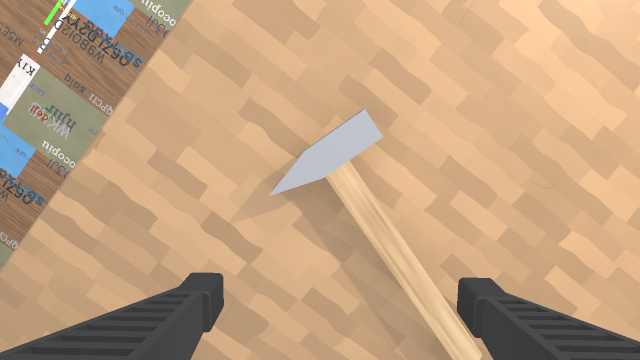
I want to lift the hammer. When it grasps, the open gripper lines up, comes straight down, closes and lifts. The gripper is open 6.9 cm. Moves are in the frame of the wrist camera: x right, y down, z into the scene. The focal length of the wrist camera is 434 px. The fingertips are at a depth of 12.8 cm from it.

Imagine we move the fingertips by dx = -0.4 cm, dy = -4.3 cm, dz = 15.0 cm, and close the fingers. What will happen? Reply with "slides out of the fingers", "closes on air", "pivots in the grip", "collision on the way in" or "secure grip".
secure grip
